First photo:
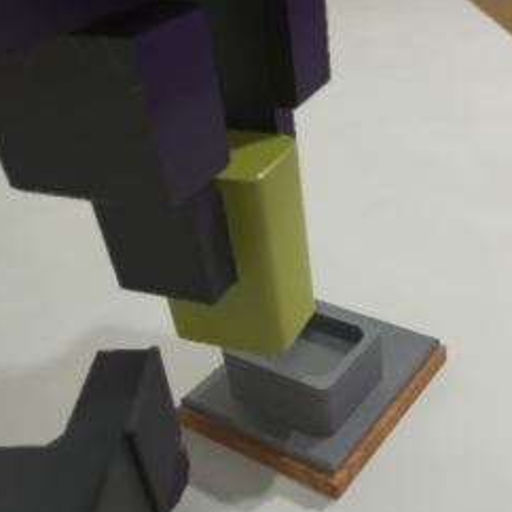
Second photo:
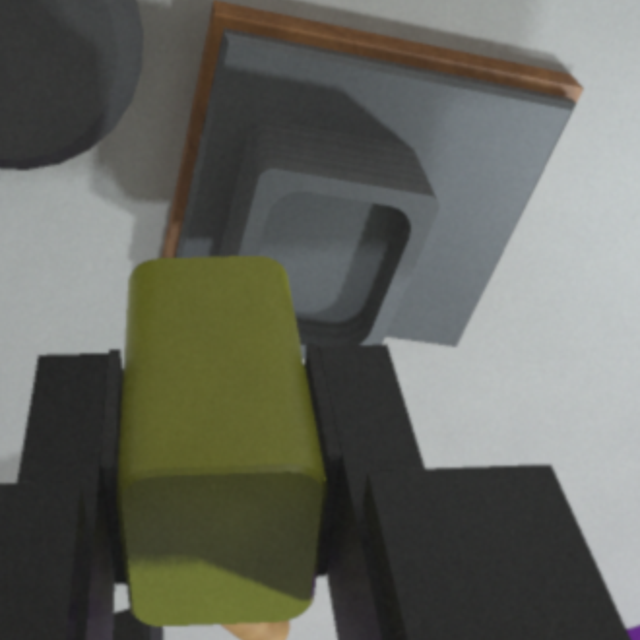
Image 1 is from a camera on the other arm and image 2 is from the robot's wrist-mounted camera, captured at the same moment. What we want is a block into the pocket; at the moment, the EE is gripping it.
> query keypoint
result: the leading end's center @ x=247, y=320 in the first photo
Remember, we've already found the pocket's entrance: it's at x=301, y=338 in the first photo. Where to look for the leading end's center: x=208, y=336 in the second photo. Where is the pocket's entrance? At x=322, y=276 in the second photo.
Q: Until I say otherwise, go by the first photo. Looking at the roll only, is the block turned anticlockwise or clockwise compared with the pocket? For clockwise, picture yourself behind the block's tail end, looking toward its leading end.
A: Anticlockwise
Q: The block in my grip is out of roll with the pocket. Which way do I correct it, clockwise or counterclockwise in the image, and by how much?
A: Clockwise, by 12°.
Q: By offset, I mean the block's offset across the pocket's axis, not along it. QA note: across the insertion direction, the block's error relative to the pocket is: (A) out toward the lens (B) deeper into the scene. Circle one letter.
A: A
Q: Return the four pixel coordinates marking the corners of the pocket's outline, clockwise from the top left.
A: x=232, y=345, x=284, y=301, x=370, y=330, x=322, y=381
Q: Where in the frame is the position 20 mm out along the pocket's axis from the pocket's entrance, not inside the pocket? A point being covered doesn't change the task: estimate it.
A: x=294, y=278
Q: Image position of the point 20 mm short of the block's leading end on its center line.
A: x=232, y=248
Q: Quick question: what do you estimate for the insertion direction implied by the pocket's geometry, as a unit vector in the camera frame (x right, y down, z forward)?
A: [0.04, 0.76, 0.65]
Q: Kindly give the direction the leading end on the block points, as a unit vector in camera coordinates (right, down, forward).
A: [0.04, 0.76, 0.65]
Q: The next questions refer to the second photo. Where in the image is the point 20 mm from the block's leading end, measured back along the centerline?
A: x=214, y=426
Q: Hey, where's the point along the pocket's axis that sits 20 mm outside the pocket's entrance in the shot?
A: x=339, y=348
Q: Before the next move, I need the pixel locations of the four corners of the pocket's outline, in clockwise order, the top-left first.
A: x=275, y=186, x=420, y=211, x=362, y=353, x=233, y=335
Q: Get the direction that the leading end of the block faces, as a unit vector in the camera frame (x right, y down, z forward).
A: [-0.05, -0.66, 0.75]
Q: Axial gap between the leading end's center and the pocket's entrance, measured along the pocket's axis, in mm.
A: 20 mm
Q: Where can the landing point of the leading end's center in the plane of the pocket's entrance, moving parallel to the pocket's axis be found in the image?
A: x=204, y=263
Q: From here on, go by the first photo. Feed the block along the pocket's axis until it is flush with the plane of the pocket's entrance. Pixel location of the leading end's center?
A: x=259, y=382
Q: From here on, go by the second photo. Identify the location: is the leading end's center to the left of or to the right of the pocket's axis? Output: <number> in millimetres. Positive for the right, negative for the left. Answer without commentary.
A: -20
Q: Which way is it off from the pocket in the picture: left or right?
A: Left
